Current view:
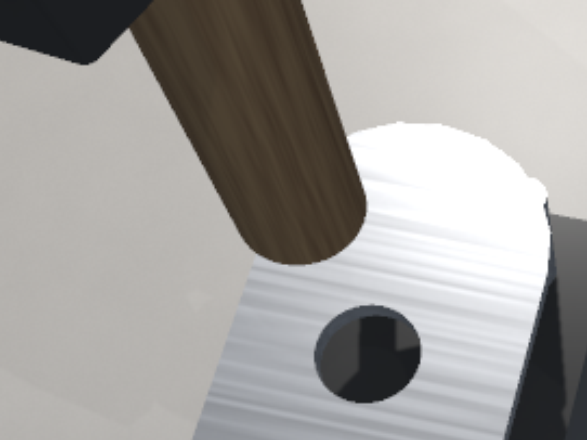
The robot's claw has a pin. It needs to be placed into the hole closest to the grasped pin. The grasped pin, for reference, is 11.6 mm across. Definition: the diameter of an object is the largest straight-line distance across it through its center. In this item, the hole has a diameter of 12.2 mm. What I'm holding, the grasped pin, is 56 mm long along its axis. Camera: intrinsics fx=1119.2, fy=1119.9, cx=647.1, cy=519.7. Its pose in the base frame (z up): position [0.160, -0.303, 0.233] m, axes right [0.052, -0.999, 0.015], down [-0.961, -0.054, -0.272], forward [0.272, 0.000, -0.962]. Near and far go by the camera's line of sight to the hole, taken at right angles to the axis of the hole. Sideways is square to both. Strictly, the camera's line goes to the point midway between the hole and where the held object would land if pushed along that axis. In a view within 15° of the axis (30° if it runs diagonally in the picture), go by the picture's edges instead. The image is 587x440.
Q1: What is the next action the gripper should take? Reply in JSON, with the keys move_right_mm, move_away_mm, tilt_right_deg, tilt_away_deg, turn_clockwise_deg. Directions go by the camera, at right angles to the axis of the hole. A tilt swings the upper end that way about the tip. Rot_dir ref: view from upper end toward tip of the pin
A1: {"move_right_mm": -0.9, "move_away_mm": -0.5, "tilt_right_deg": -3, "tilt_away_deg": -2, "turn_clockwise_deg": 0}

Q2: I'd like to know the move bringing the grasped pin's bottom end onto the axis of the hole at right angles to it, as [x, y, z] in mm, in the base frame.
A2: [-0.9, 0.6, 0.0]

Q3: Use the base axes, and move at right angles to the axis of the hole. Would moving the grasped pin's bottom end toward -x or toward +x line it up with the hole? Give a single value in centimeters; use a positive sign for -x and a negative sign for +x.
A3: 0.09

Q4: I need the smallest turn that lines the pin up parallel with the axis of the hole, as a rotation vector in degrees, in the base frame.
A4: [-1, -3, 0]

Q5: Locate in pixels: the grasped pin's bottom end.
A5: (301, 208)

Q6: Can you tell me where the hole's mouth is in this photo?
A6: (367, 353)

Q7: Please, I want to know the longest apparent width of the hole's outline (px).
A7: 108 px

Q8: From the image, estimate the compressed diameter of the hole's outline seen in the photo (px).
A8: 97 px

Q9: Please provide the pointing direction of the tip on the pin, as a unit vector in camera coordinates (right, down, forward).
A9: [-0.04, 0.33, 0.94]

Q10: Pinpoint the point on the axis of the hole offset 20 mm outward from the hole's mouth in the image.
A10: (321, 267)

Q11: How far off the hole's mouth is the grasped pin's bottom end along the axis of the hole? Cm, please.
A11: 2.91 cm

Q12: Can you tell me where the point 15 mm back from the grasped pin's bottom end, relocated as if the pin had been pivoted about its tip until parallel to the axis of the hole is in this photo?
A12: (245, 102)

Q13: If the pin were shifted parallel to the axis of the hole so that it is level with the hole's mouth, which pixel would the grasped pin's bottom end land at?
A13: (373, 346)

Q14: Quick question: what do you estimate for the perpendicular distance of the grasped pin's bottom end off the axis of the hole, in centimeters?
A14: 0.11 cm
